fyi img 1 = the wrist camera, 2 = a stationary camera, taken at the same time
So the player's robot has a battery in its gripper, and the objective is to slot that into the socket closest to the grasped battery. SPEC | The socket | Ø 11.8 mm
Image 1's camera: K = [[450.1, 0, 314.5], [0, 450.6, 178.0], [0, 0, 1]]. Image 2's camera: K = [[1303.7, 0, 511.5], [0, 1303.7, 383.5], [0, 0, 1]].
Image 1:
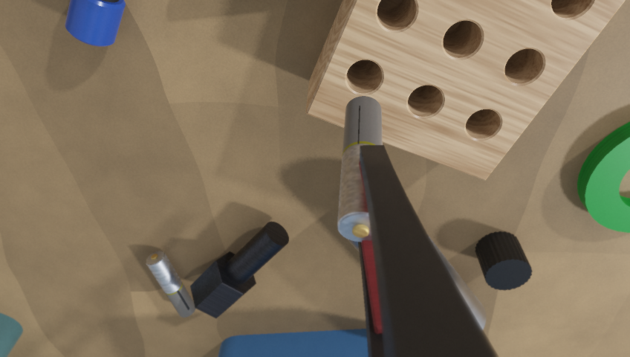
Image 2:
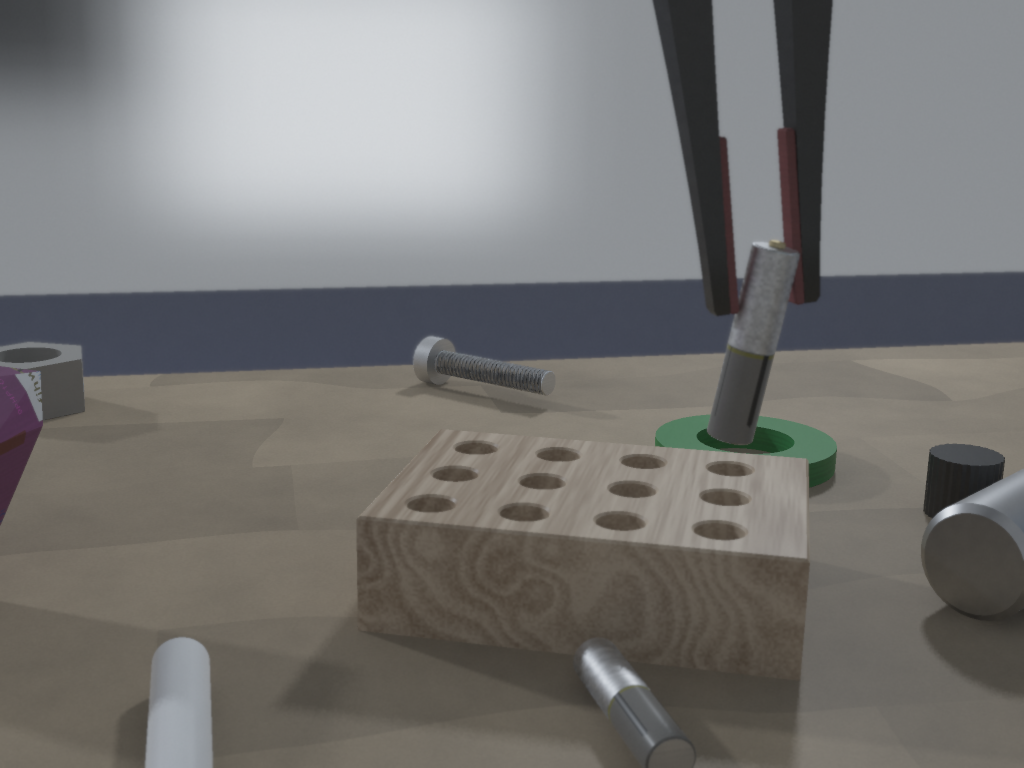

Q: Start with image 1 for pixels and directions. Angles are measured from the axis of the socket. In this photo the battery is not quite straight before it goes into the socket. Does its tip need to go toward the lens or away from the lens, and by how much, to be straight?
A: Away from the lens, 9°
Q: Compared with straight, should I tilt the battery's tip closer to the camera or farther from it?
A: Farther from the camera.
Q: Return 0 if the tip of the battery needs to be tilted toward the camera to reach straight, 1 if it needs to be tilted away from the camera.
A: 1
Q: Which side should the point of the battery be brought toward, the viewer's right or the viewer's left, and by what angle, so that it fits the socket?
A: The viewer's left, 5°
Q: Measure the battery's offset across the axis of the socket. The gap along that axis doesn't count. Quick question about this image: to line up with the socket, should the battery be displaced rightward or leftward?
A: It should be displaced rightward.
